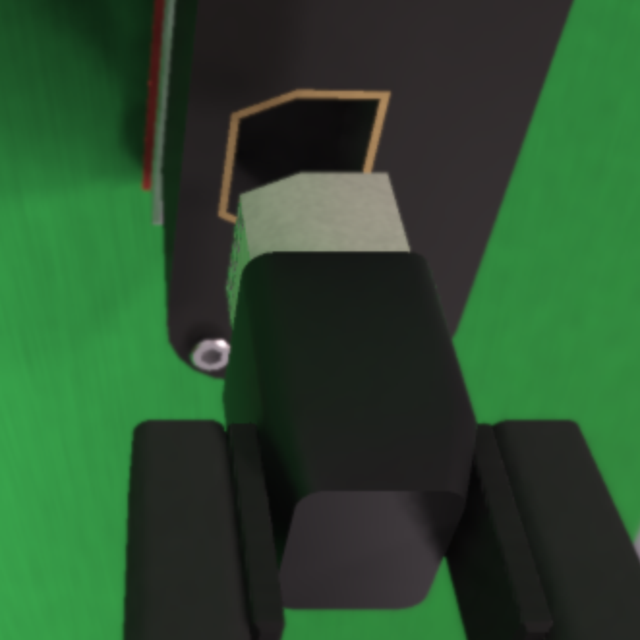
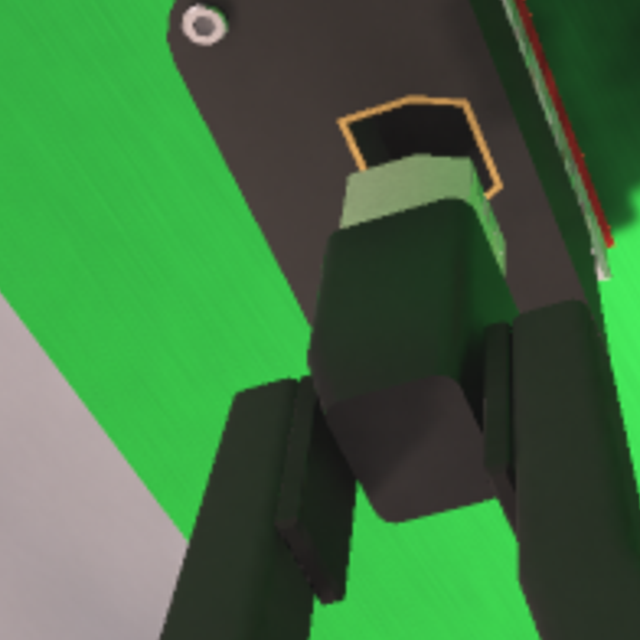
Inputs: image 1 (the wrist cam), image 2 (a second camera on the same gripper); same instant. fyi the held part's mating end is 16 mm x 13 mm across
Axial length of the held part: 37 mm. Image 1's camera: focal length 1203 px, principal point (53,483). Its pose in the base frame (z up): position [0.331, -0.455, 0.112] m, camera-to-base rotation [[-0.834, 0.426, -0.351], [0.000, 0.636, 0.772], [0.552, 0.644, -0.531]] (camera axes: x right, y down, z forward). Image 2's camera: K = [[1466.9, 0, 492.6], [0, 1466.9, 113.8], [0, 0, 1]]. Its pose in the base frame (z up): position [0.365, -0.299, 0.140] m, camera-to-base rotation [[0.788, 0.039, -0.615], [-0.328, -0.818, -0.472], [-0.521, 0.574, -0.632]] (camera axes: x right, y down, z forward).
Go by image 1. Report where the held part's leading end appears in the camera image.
(300,241)
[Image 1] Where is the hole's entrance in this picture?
(297,168)
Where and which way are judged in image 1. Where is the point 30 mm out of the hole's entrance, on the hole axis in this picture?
(331,380)
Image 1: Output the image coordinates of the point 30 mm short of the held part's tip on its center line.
(350,484)
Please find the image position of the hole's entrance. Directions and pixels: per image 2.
(425,163)
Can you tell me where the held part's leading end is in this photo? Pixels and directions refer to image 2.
(431,215)
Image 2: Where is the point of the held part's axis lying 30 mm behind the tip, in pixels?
(419,399)
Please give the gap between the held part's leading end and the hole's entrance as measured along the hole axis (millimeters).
11.6 mm
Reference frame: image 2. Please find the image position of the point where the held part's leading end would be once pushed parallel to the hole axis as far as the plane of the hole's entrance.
(431,160)
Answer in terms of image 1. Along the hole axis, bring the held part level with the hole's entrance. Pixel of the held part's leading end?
(289,168)
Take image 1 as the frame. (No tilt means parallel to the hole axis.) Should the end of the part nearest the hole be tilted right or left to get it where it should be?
right
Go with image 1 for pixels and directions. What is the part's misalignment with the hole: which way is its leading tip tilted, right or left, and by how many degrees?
Left, 2 degrees
